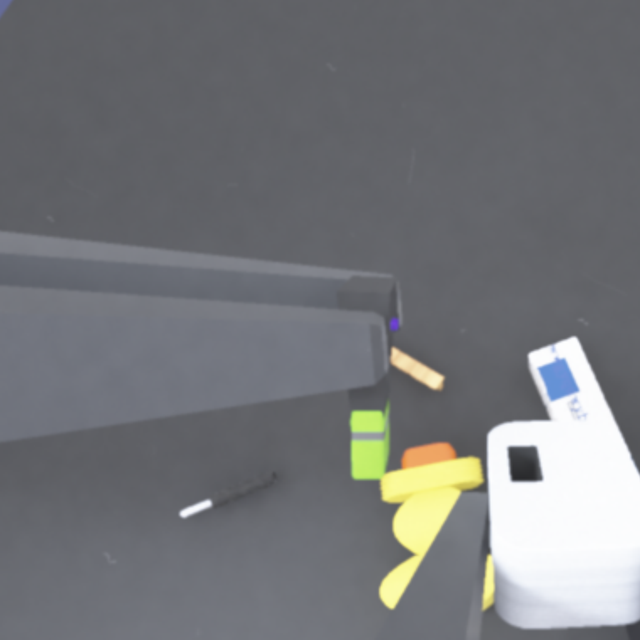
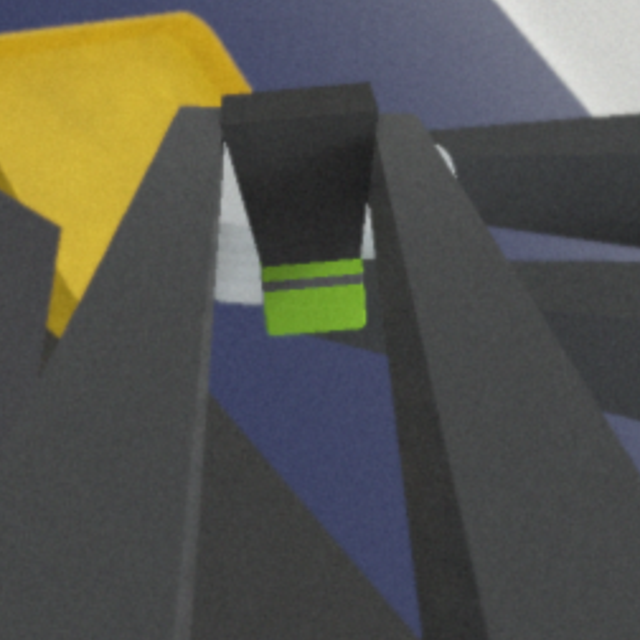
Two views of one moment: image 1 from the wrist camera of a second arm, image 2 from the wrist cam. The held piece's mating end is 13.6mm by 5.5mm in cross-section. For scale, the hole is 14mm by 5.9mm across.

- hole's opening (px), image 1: (524, 462)
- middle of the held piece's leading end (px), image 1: (372, 463)
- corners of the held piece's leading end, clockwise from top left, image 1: (361, 450), (388, 451), (383, 478), (353, 478)
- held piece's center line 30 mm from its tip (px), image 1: (369, 304)
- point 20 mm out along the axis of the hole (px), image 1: (525, 366)
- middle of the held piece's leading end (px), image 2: (314, 319)
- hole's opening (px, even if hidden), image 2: (302, 201)
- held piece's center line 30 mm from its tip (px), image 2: (299, 127)
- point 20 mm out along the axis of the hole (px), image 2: (308, 96)
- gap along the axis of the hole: 1 mm
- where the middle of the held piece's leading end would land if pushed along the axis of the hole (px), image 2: (314, 326)
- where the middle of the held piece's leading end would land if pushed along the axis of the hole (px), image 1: (372, 469)

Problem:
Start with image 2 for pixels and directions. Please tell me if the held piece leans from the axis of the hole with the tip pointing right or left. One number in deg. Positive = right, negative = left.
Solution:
7

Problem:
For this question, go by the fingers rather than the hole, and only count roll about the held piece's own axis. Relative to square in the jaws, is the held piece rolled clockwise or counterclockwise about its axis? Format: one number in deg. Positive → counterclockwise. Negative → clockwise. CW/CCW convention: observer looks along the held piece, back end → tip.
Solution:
2

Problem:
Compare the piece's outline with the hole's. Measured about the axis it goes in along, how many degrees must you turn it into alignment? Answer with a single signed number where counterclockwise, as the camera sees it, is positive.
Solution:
-3 degrees

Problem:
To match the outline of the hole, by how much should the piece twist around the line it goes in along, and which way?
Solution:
Clockwise, 3°.

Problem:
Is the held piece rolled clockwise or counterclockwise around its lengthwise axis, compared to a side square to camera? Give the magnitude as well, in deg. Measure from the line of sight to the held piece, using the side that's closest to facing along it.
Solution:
counterclockwise, 2°

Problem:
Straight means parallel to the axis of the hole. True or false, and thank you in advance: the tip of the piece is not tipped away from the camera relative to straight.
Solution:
True

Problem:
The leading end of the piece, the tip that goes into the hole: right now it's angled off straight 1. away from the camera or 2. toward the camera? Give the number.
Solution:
2

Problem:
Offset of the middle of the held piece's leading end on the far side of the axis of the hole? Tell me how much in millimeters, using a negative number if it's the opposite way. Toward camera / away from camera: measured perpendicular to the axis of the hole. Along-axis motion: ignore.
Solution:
-29

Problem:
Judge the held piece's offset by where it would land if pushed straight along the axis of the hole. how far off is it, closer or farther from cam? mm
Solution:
closer, 29 mm
